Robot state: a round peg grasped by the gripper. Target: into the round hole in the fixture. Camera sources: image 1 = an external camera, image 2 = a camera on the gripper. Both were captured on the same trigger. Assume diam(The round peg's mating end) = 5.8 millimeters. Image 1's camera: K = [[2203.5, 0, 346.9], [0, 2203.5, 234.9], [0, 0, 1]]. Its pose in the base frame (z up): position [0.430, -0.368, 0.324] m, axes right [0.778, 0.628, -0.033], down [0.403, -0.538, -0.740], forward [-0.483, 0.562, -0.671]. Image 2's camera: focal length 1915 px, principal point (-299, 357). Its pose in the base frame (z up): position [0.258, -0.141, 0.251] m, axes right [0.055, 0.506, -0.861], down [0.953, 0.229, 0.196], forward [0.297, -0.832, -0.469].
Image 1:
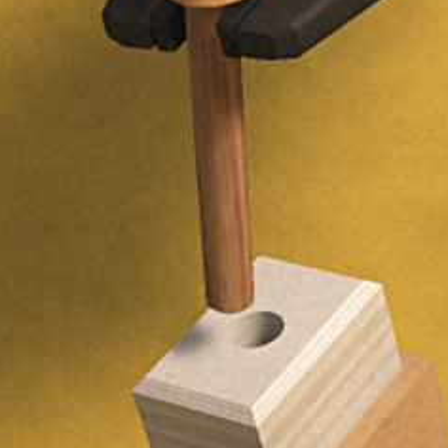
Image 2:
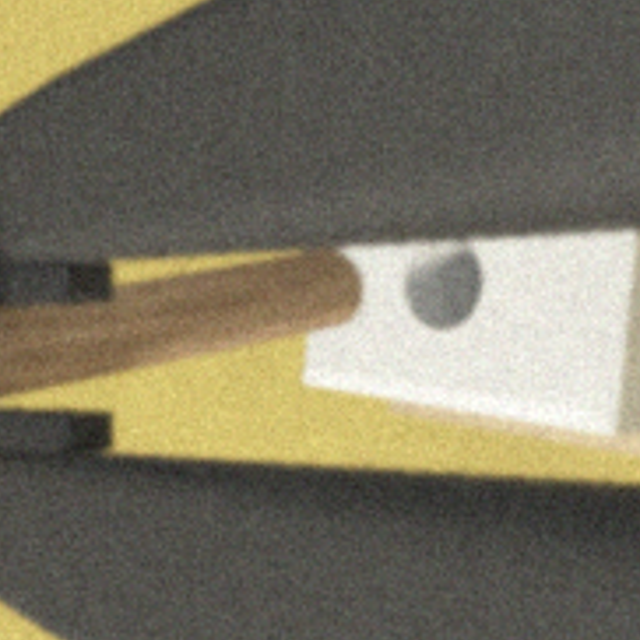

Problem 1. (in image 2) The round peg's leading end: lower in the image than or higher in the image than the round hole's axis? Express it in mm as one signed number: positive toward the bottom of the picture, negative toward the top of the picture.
0.5
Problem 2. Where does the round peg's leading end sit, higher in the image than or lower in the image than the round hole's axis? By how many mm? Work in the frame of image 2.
Lower, 0.5 mm
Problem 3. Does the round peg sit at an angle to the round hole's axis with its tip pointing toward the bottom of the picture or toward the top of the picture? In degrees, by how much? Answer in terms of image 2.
Up, 7°
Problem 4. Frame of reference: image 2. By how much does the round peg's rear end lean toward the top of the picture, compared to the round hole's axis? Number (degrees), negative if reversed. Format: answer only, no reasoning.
-7
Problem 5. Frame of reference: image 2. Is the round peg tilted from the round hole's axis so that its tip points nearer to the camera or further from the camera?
Further
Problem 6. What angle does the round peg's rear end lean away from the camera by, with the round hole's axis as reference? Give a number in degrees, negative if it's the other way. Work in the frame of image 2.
-7
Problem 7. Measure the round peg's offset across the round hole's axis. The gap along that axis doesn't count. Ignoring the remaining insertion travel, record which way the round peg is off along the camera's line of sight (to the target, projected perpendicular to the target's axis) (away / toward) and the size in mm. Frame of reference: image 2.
Away, 3.6 mm
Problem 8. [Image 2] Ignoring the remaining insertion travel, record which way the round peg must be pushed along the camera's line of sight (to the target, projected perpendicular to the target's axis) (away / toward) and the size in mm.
Toward, 3.6 mm
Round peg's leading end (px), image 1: (230, 301)
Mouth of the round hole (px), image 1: (256, 329)
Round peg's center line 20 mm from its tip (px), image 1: (221, 156)
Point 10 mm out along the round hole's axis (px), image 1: (237, 264)
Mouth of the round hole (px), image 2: (442, 283)
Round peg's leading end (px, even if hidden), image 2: (333, 287)
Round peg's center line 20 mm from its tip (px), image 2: (155, 321)
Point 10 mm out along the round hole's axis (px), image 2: (347, 280)
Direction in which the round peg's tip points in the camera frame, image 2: [0.79, -0.14, 0.60]
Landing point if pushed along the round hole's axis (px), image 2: (401, 289)
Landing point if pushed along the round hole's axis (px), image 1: (244, 349)
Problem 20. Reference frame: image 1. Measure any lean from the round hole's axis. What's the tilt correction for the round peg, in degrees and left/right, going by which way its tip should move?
10° right
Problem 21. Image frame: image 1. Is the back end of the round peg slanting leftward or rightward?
It slants rightward.
